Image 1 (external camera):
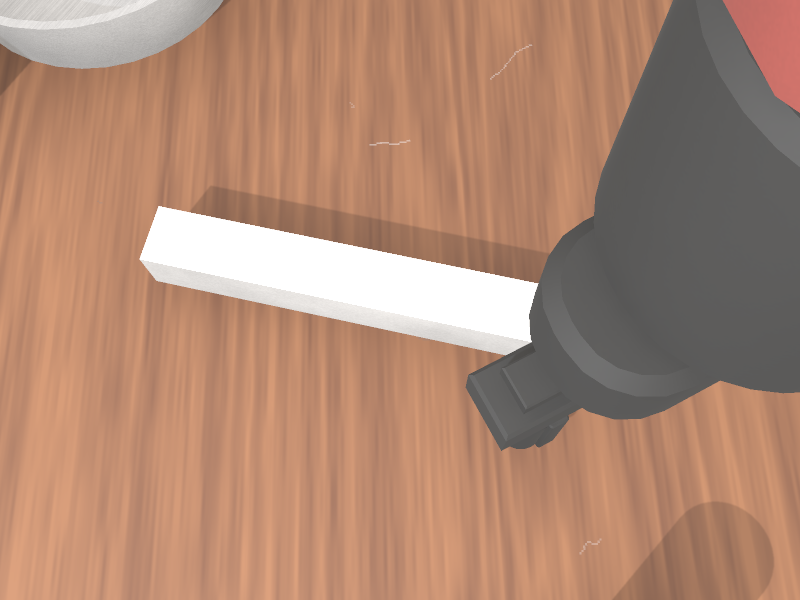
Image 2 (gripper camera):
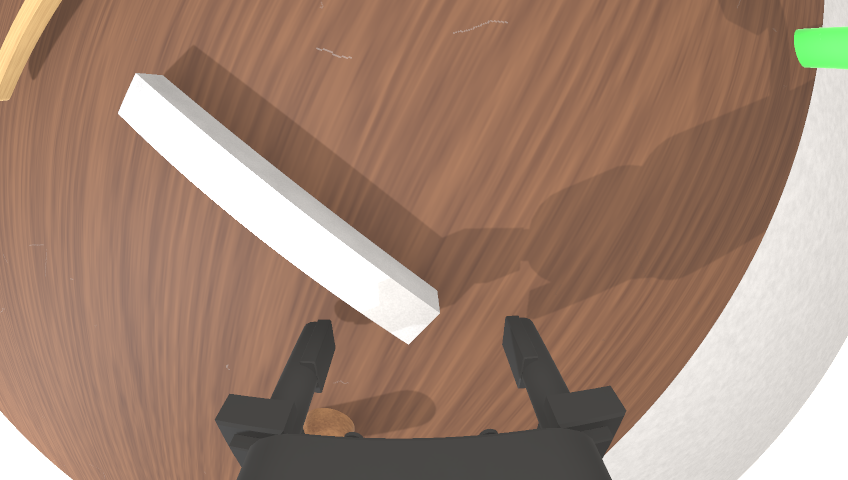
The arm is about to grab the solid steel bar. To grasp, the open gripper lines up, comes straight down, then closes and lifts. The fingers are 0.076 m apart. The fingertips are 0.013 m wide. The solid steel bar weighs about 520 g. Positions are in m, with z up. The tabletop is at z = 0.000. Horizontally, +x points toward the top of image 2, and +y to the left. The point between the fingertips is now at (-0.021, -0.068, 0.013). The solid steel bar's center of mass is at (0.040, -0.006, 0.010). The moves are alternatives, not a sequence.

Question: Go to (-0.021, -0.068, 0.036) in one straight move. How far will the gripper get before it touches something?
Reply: All the way

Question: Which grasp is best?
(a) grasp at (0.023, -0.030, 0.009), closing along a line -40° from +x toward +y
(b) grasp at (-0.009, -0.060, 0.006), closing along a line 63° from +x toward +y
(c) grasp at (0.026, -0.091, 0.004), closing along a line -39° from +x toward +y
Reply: (a)

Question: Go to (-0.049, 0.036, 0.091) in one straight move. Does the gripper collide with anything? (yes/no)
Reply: no

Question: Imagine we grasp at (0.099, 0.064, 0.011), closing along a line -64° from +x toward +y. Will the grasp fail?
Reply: Yes

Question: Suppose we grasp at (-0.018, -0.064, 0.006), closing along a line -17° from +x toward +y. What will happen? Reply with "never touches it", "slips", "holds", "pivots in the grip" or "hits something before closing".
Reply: pivots in the grip

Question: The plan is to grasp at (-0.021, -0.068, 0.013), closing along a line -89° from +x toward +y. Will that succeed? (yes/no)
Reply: no

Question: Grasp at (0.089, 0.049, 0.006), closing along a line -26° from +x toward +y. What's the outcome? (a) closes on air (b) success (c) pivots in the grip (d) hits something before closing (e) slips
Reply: c

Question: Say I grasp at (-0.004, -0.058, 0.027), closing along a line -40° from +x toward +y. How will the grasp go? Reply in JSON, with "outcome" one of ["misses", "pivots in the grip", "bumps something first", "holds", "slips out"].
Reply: {"outcome": "misses"}

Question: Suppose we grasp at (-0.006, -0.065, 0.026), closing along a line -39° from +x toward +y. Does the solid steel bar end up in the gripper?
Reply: No
